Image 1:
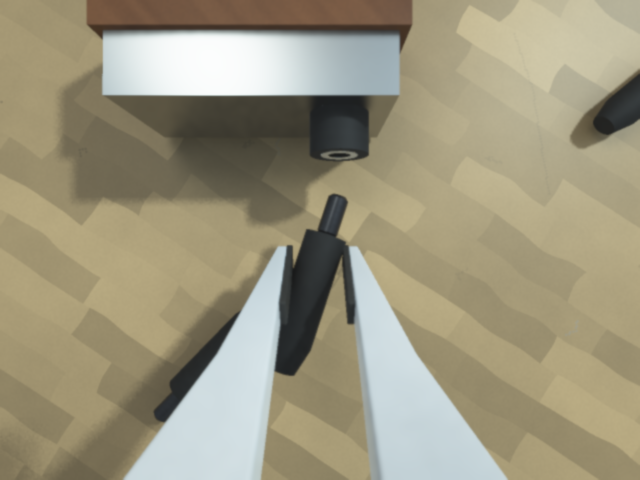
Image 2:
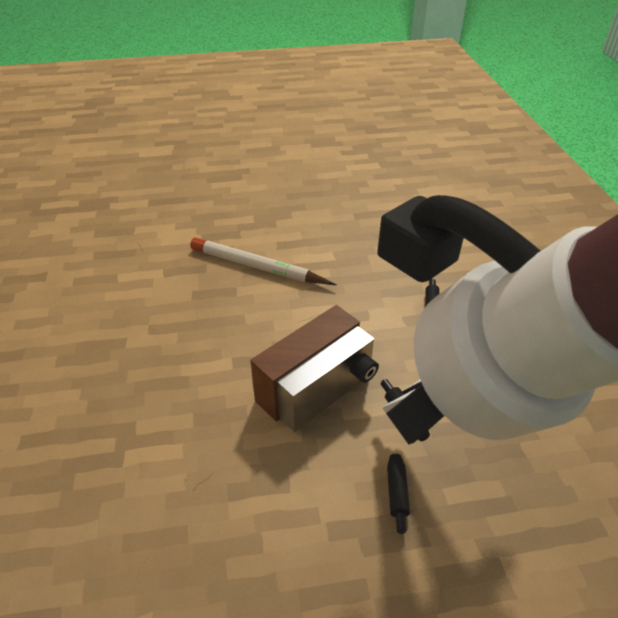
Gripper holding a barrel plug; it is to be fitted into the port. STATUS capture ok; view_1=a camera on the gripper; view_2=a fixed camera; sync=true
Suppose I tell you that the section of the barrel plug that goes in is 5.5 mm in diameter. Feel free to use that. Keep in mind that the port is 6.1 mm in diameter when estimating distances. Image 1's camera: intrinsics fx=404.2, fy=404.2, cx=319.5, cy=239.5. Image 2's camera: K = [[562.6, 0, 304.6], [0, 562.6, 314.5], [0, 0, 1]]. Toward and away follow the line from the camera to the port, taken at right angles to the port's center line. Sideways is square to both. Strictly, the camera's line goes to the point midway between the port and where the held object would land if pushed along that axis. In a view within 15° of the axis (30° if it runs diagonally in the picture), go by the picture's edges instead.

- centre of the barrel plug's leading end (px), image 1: (339, 196)
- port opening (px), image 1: (339, 155)
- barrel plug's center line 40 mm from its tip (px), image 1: (290, 343)
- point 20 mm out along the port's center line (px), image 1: (339, 230)
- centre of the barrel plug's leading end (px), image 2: (383, 381)
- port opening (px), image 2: (370, 372)
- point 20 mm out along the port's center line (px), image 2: (394, 391)
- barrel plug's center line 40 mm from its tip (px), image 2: (417, 428)
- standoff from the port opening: 11.1 mm
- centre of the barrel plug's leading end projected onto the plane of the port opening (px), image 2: (370, 371)
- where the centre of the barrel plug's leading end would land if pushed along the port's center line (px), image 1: (339, 153)
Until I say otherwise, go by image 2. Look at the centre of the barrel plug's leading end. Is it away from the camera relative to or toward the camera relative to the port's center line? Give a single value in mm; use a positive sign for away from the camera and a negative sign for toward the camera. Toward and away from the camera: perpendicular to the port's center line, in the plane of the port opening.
-1.4
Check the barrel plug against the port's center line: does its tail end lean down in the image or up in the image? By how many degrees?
down, 13°
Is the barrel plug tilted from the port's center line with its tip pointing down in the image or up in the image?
up
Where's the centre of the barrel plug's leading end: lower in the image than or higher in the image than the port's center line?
higher
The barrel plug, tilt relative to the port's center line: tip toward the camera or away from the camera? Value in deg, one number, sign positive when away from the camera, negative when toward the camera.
14
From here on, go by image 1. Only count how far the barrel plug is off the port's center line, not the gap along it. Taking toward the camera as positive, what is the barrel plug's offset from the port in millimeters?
1.7 mm
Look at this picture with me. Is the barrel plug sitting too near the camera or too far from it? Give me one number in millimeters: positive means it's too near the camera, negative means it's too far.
+1.7 mm
